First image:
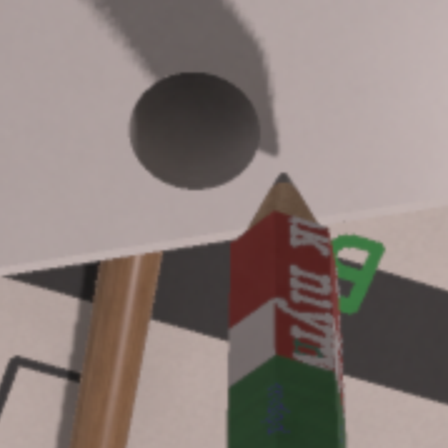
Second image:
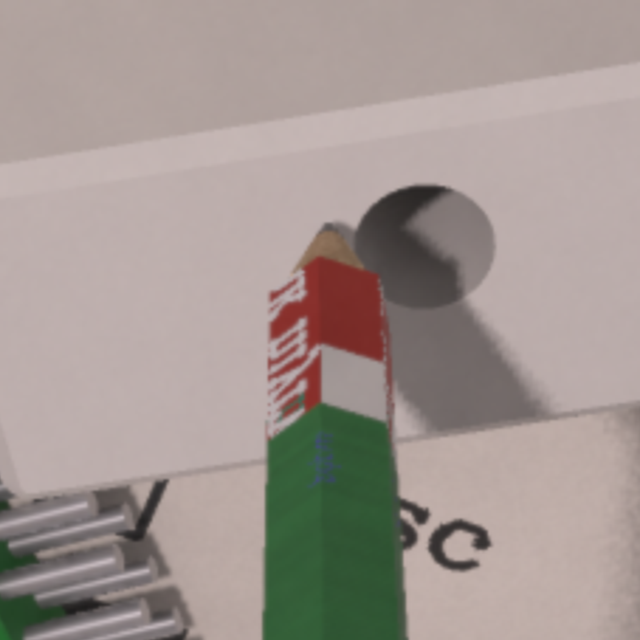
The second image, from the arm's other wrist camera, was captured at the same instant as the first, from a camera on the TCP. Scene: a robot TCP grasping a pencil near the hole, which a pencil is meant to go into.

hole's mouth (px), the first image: (194, 132)
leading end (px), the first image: (283, 177)
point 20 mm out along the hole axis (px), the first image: (188, 248)
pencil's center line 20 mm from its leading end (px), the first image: (285, 305)
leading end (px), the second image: (328, 227)
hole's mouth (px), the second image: (424, 247)
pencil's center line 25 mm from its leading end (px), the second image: (331, 395)
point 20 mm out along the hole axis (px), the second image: (435, 385)
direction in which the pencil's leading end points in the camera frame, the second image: [-0.05, -0.54, 0.84]
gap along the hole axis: 2.3 mm
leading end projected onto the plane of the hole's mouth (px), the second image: (328, 212)
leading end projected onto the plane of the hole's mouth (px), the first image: (283, 164)
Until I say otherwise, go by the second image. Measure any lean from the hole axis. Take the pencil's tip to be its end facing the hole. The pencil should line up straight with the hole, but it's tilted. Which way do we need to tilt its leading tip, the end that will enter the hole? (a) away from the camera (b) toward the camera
b
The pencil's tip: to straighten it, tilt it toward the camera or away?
Toward, by 2°.
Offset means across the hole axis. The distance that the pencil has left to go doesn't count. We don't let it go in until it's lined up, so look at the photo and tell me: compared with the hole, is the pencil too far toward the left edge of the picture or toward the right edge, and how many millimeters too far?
Toward the left edge, 7.3 mm
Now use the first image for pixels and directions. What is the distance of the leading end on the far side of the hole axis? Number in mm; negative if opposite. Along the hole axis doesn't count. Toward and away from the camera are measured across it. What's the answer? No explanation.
2.9
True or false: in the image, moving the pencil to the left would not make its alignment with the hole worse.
True
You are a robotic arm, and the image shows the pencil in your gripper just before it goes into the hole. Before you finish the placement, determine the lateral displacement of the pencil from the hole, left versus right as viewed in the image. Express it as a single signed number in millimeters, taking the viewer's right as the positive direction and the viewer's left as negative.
+7.6 mm
